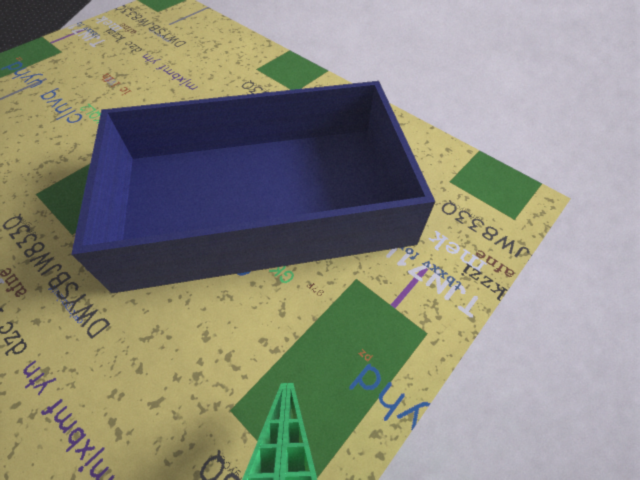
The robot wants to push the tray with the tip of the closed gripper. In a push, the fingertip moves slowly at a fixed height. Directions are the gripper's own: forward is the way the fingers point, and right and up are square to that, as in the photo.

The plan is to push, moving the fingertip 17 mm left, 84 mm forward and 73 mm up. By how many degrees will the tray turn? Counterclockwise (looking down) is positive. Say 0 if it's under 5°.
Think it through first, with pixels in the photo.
The push goes from [287, 392] to [260, 189].
In the photo, it goes mostly up.
The center of mass is at [259, 184]. Projected to the push's height, it's at [257, 174].
The push's line passes through the center of mass.
Pushing up, through the center of mass, slides it with almost no turn.
Answer: 0
